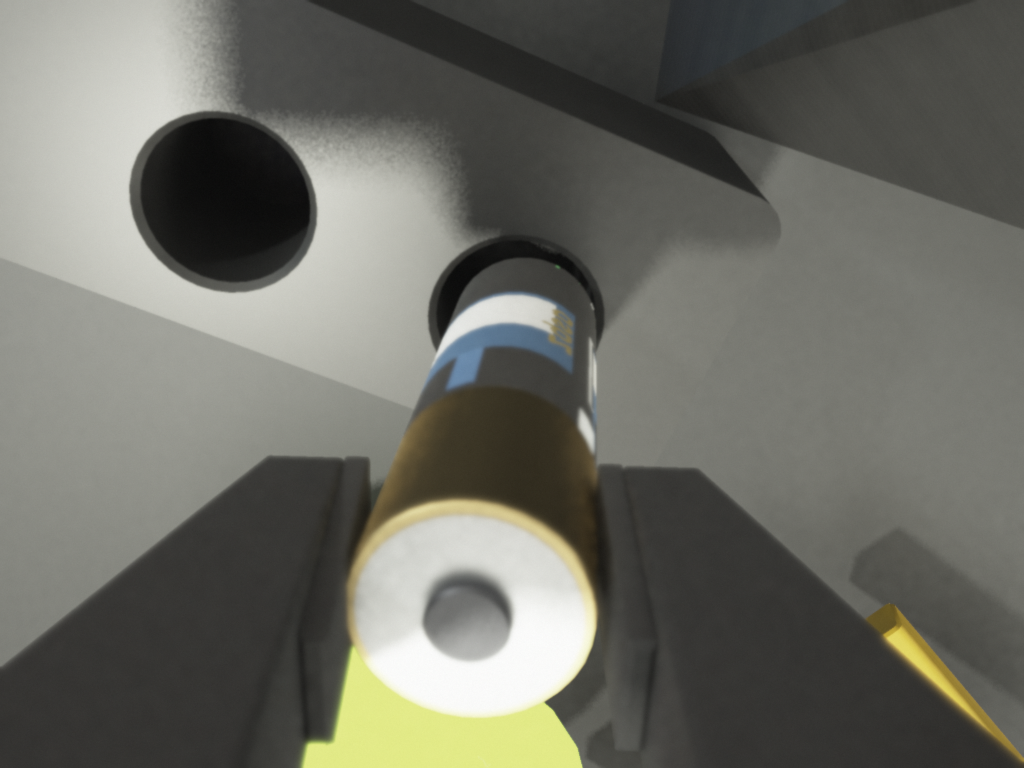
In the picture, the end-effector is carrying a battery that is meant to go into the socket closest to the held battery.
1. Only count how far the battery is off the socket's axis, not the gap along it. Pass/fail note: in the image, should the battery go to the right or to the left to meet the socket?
To the left

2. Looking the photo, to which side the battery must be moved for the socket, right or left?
Left

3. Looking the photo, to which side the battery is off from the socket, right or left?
Right

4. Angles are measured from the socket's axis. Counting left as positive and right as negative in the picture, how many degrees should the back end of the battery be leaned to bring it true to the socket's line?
-5°

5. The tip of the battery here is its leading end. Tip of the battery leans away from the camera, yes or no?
Yes

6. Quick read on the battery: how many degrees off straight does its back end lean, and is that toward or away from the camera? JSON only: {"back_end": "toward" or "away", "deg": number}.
{"back_end": "toward", "deg": 4}
